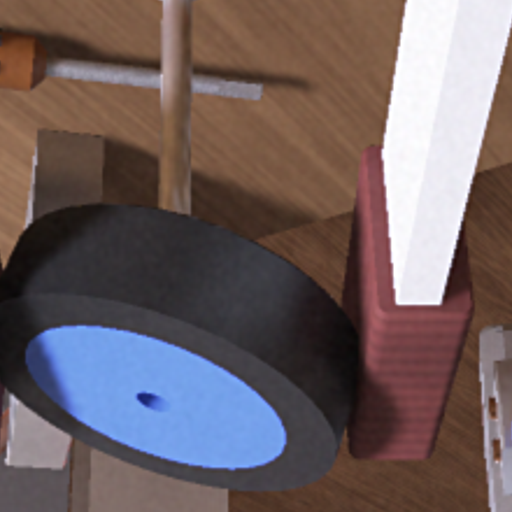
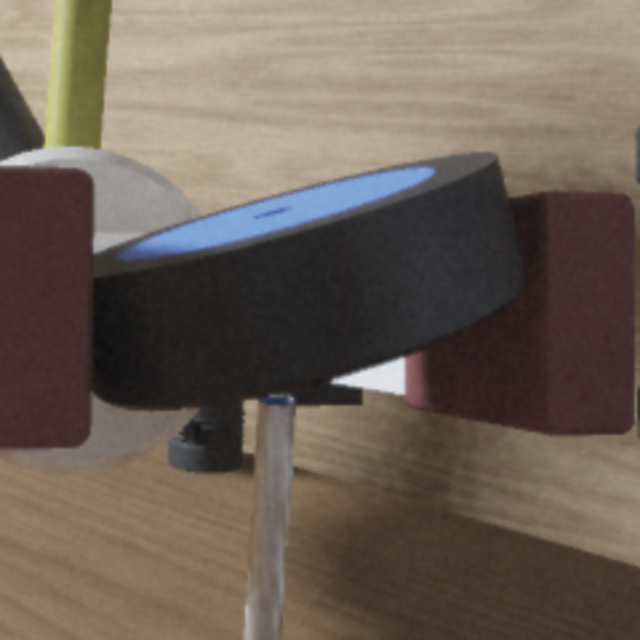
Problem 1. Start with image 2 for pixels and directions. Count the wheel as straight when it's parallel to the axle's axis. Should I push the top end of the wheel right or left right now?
Right
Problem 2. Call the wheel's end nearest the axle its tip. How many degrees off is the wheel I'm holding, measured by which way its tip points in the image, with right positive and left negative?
18°
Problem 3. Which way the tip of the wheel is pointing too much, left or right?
It points too much to the right.
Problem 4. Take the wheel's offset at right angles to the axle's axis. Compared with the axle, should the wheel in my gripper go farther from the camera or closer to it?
It should go farther from the camera.
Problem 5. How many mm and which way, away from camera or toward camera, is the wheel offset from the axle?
2 mm toward the camera.
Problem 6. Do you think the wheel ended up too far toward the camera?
Yes
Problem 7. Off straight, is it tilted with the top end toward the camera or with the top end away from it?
Top toward
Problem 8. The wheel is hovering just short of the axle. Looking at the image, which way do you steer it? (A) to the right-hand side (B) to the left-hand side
B
